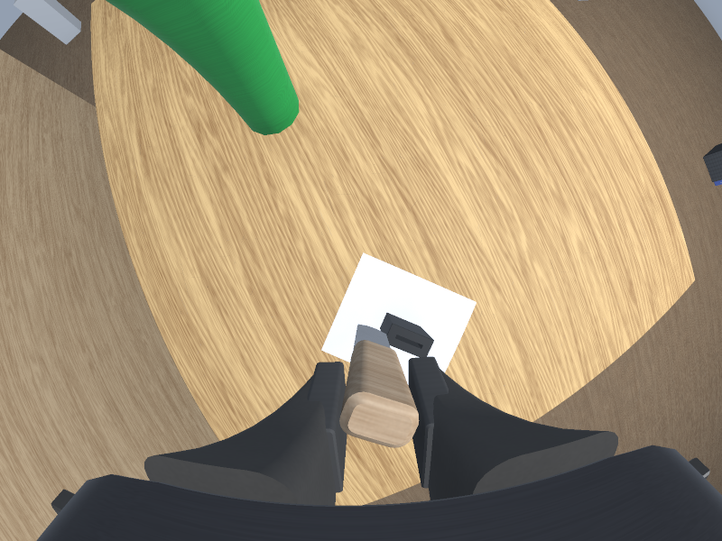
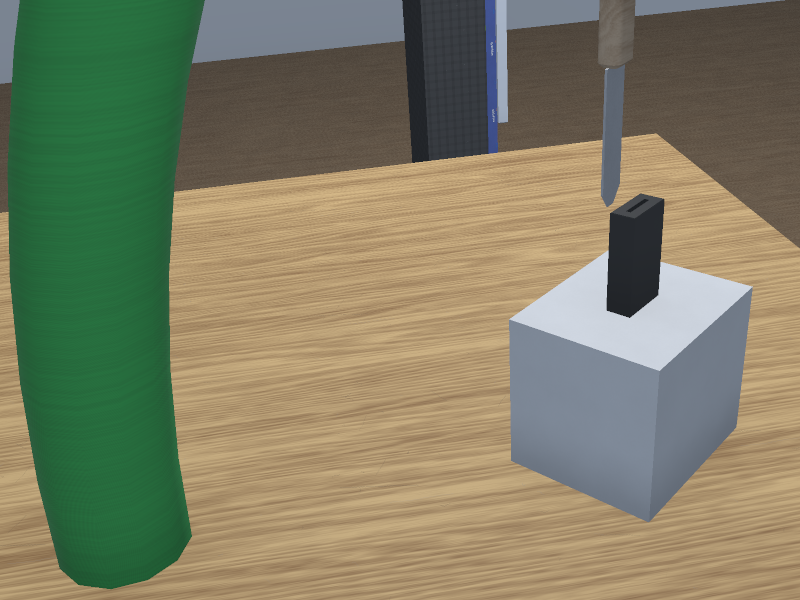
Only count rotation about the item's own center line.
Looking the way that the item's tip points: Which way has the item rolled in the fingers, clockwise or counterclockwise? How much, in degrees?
clockwise, 23°

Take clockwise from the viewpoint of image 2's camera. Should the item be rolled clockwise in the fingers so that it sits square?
no
